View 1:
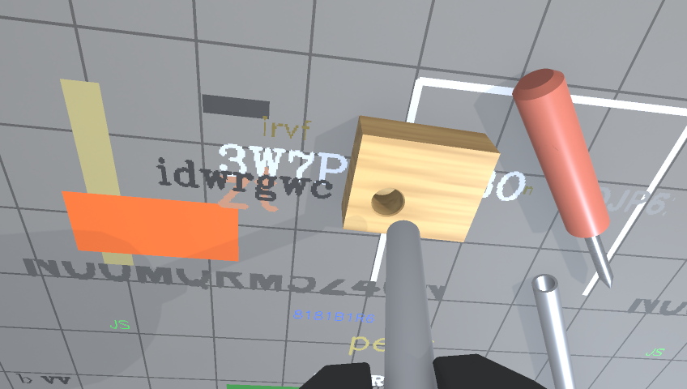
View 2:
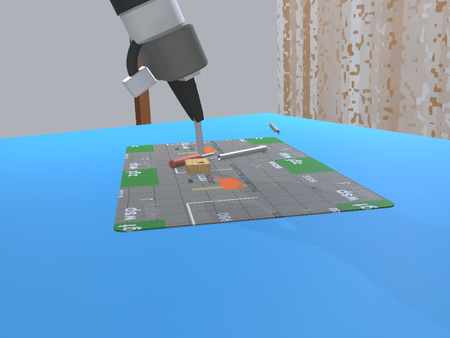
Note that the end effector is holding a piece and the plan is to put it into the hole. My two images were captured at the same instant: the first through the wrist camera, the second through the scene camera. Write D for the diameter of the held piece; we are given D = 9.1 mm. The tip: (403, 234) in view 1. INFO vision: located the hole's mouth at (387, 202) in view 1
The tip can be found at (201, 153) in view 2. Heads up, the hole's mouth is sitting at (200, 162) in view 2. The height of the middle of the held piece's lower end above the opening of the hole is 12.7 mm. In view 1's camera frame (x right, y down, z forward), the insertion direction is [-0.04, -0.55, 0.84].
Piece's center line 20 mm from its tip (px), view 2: (199, 139)
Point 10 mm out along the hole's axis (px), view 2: (200, 155)
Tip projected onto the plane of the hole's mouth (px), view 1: (396, 208)
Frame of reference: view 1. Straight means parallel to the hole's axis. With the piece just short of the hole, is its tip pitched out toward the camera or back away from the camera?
Back away from the camera
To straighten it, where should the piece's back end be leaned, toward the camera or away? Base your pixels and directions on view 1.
It should be leaned away from the camera.
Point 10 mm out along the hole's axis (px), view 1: (392, 222)
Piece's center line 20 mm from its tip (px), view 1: (405, 280)
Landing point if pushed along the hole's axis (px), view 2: (201, 162)
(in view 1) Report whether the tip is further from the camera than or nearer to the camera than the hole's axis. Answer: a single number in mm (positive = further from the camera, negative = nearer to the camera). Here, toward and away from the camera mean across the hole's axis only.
2.7
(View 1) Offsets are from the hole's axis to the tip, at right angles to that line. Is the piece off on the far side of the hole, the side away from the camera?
Yes
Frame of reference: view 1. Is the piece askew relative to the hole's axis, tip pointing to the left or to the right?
Right
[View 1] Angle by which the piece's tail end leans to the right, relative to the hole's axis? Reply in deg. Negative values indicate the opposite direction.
-6
